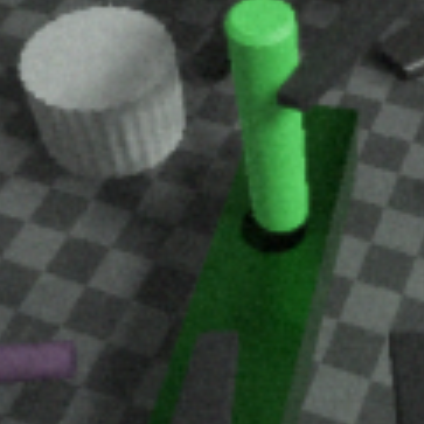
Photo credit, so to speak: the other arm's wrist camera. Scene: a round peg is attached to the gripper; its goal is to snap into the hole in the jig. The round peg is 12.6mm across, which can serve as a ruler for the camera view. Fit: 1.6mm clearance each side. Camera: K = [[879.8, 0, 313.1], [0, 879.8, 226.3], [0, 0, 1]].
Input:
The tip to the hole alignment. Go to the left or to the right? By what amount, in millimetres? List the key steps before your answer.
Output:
Tip at (280, 212), hole at (274, 227)
Gap along the axis ≈ 1.7 mm
Pushed straight in, it lands at (281, 216)
Its miss has a component of 7.7 px to the right
Scale that way ≈ 4.26 px/mm
Offset = 7.7 / 4.26 = 1.8 mm
Answer: Left, 1.8 mm
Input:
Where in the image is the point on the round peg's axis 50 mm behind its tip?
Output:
(264, 59)
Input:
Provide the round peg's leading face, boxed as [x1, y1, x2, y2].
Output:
[259, 195, 302, 230]
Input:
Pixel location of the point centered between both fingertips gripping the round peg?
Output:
(247, 87)
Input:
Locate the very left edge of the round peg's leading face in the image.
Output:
(259, 214)
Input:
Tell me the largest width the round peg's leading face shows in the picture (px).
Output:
43 px
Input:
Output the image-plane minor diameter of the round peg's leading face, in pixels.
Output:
35 px
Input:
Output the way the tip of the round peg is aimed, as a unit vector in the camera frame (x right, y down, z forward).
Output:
[0.03, 0.56, 0.83]
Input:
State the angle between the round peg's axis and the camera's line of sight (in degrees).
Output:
35°
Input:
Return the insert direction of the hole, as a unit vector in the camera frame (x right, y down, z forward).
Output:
[0.00, 0.60, 0.80]
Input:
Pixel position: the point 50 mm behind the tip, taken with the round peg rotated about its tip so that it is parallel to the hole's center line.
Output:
(271, 49)
